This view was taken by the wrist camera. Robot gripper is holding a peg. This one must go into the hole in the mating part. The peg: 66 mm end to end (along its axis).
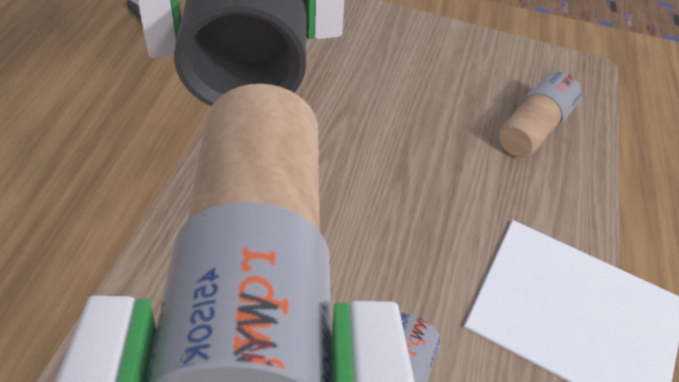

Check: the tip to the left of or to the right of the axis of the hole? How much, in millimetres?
right, 6.2 mm
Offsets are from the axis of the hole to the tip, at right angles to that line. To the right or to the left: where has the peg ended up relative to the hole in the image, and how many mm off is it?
To the right, 6.2 mm
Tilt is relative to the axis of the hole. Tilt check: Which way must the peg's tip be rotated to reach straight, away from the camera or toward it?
The tip must be rotated 3° toward the camera.
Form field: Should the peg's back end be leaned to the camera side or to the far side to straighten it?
The back end should be leaned 3° to the far side.
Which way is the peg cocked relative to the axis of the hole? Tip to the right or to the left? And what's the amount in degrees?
right, 1 degree
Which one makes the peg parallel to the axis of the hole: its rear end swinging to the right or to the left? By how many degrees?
right, 1 degree
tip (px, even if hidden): (262, 124)
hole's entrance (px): (240, 63)
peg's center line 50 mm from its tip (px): (245, 321)
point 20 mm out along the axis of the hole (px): (233, 119)
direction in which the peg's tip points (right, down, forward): [0.02, -0.65, 0.76]
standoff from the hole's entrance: 21.5 mm
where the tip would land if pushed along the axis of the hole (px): (266, 63)
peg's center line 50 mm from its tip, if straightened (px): (247, 331)
